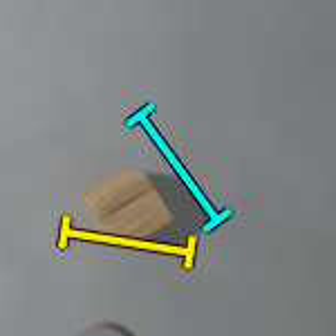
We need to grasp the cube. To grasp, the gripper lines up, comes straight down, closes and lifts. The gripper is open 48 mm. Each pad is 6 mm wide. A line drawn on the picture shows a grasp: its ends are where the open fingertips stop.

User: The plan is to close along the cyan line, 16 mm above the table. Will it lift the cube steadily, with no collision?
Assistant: No
